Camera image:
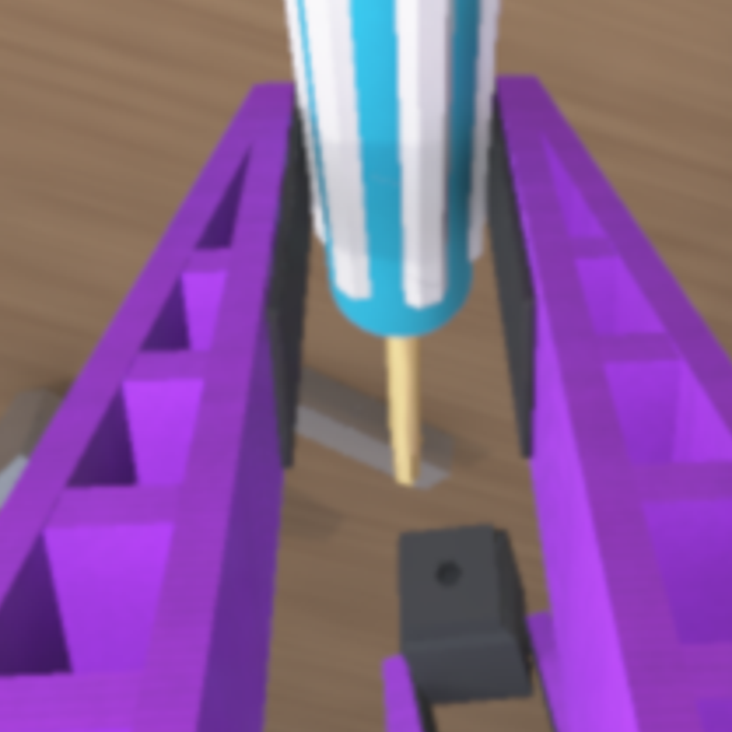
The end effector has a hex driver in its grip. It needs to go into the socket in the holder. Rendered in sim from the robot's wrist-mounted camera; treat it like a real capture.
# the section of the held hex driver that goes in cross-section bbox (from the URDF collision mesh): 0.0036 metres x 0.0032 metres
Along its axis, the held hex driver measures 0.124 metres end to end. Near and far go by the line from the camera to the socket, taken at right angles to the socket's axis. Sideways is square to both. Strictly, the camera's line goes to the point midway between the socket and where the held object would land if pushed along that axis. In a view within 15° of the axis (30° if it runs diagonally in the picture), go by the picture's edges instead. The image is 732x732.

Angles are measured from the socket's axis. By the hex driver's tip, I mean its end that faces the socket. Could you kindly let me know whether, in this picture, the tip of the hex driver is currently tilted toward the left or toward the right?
The tip is tilted toward the left.
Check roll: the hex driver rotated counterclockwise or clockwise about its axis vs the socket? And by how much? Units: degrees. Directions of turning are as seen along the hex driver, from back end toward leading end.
Unclear from this view: probably between 47° clockwise and 14° clockwise. A closer look or another angle would help.
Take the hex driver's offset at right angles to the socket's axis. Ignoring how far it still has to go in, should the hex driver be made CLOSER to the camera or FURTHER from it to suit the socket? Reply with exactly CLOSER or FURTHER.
CLOSER
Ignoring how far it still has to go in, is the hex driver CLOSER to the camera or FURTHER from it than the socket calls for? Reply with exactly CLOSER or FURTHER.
FURTHER
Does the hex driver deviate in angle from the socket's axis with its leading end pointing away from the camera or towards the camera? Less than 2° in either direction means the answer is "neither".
away
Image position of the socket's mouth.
x=448, y=573
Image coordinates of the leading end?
x=407, y=472
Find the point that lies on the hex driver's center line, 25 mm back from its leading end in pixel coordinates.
x=405, y=391
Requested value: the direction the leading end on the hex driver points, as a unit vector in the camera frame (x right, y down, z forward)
[-0.01, 0.63, 0.78]
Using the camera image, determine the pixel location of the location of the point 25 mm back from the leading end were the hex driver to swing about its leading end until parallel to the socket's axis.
x=371, y=382
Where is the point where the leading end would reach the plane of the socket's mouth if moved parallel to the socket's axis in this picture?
x=438, y=549
